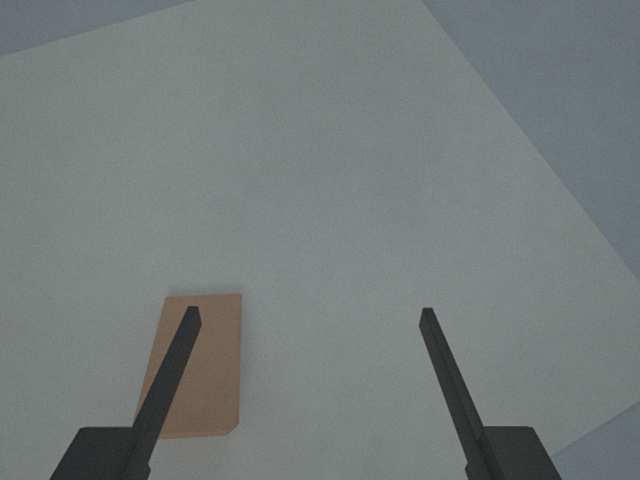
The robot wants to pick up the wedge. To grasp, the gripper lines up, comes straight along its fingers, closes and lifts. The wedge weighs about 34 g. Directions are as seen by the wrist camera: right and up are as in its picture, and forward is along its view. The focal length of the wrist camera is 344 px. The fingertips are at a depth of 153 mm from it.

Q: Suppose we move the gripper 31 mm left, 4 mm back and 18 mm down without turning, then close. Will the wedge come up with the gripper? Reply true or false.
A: false

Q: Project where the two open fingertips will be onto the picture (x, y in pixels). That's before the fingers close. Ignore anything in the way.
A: [125, 359] and [352, 360]

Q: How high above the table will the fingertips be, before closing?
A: 31 mm

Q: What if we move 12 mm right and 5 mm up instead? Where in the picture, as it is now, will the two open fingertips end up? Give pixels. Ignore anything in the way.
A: [228, 303] and [448, 305]

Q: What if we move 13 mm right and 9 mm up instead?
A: [230, 295] and [449, 296]

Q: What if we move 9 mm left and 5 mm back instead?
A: [174, 318] and [402, 319]

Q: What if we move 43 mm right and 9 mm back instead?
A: [296, 320] and [528, 322]

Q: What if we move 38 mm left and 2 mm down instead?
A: [114, 319] and [336, 321]

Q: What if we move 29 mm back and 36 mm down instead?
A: [172, 432] and [443, 432]

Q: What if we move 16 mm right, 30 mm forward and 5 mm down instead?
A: [249, 313] and [432, 314]
